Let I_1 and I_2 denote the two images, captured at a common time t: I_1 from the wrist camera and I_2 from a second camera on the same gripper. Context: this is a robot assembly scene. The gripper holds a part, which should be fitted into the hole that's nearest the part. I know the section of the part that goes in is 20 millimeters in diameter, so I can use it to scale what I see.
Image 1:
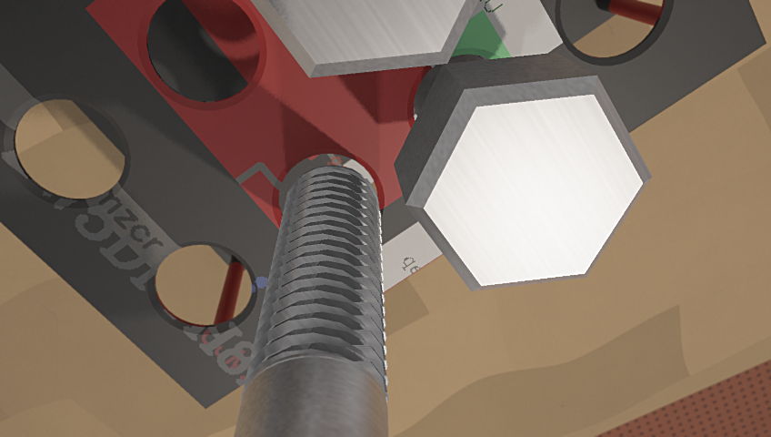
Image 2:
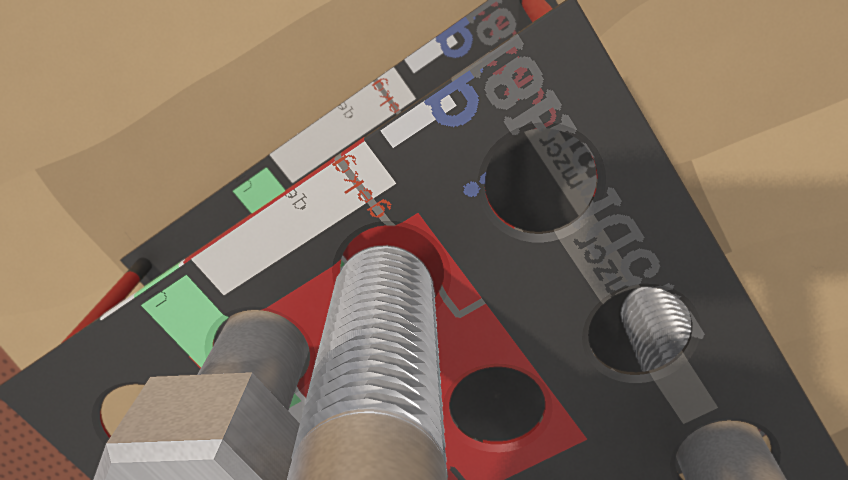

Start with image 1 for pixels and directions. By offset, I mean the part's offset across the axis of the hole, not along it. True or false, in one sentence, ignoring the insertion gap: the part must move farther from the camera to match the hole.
True, it must move farther from the camera.
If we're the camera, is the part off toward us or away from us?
toward us
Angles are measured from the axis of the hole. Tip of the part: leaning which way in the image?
Right
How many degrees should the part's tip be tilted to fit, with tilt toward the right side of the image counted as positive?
-3.5°
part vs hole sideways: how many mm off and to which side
1 mm, right
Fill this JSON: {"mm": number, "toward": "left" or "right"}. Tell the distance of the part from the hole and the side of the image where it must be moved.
{"mm": 1, "toward": "left"}
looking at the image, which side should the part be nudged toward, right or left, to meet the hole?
left
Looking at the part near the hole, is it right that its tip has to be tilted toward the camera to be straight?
No
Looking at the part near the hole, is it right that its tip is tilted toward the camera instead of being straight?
Yes
